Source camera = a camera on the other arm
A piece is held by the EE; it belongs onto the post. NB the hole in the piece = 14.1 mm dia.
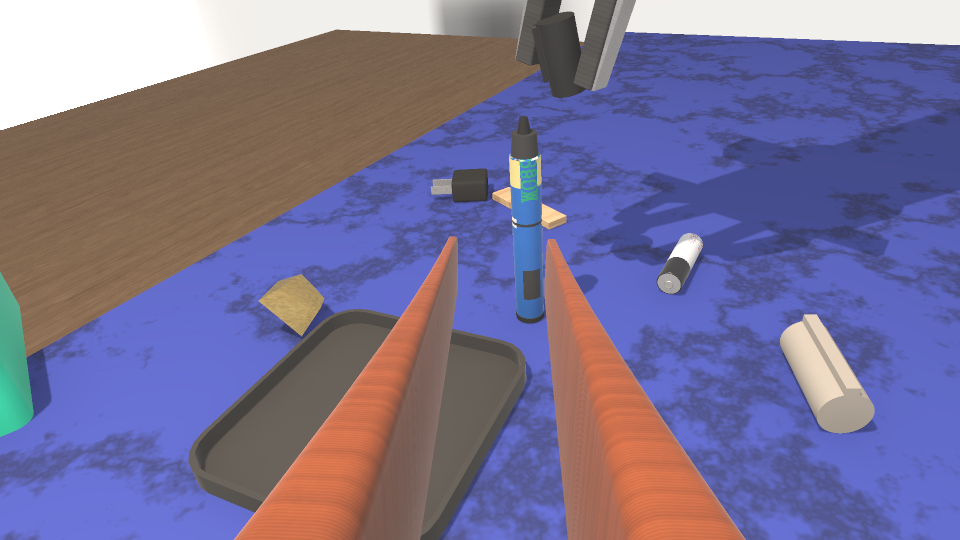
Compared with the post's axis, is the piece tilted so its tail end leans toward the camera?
yes
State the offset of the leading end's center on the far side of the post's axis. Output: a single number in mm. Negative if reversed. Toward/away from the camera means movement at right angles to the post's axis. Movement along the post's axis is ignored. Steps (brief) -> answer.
Leading end at (569, 90), post at (523, 117)
Gap along the axis ≈ 4.2 mm
Pushed straight on, it lands at (569, 99)
Its miss has a component of 16.0 px away from the camera
Scale that way ≈ 0.65 px/mm
Offset = 16.0 / 0.65 = 24.6 mm
Answer: 24.6
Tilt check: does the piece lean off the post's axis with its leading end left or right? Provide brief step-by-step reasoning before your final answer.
Leading end at (569, 90)
30 mm back along its center line: (557, 27)
If it were straight, that would be at (570, 25)
The difference has a component of 13.1 px left
At about 2.2 px/mm, that's 13.1 / 2.2 = 6.0 mm
Its tail end leans asin(6.0 / 30) = 12° that way, so its leading end points right
Answer: right
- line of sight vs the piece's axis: 72°
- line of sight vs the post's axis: 72°
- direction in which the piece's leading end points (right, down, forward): [0.27, 0.81, 0.53]
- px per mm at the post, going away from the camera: 0.7
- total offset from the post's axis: 32.8 mm
